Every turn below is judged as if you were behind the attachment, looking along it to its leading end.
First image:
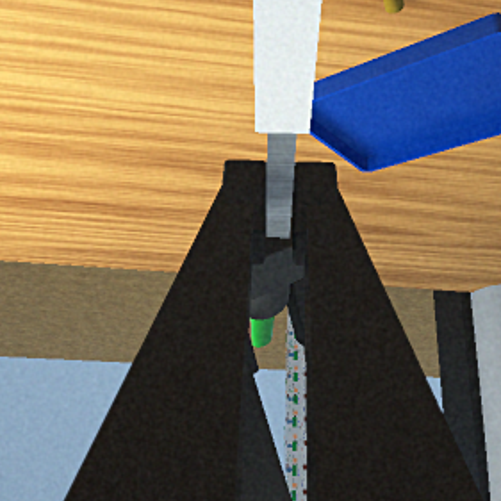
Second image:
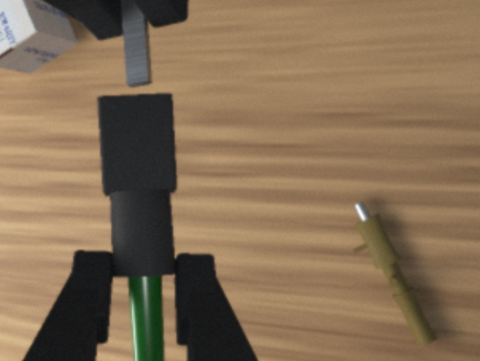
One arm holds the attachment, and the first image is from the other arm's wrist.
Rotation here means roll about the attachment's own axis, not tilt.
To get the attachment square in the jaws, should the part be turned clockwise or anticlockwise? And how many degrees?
0 deg

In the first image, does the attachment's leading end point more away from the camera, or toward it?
toward
